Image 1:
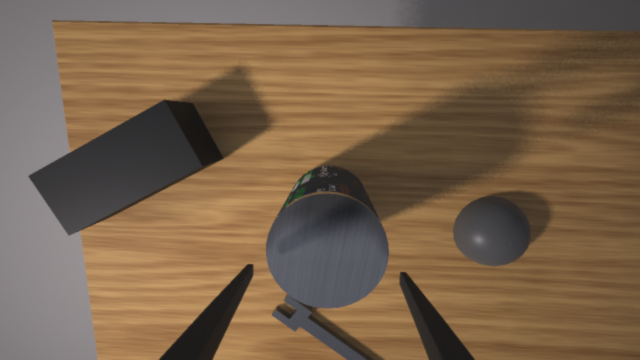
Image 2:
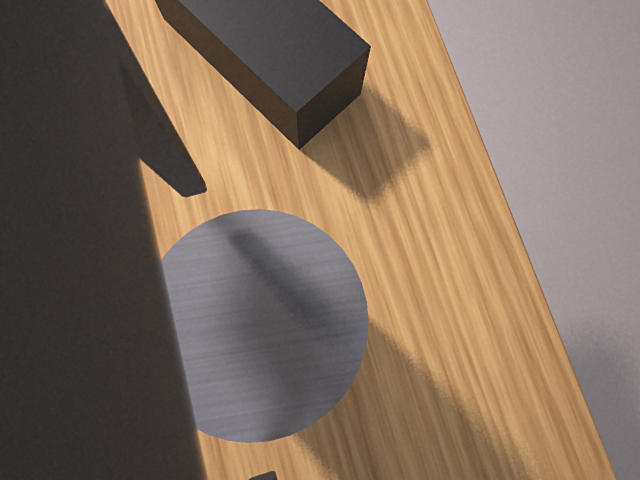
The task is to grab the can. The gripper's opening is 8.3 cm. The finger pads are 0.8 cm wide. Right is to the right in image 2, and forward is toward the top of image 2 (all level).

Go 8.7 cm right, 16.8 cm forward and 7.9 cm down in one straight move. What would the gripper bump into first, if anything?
The can
